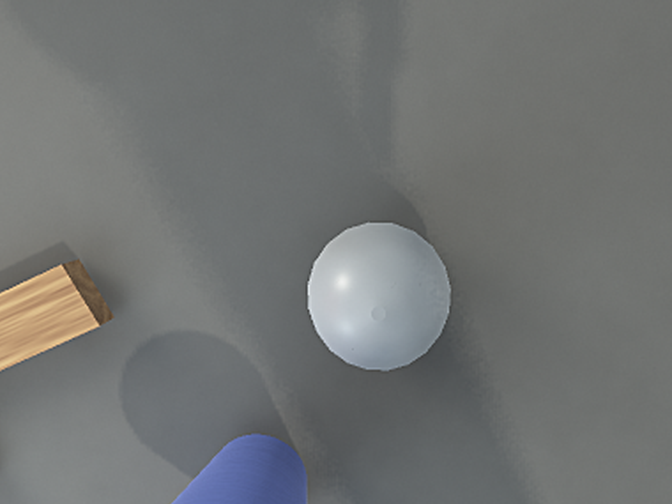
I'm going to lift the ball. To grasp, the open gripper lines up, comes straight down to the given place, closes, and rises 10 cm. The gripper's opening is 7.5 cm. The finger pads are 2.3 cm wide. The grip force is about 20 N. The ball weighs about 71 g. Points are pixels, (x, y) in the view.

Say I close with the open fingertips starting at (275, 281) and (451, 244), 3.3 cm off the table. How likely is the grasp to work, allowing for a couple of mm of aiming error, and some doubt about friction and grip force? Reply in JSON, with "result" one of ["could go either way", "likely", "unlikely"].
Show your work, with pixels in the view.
Way in: clear.
The fingers overlap it by 2.7 cm from their tips.
Width at the pads: 5.9 cm
Once gripped, the pads press on it about 15° from head-on.
Weight: about 71 g
Center of mass: (379, 298), 1.6 cm horizontally from the middle of where it's gripped
The pads can hold that.
Answer: {"result": "likely"}
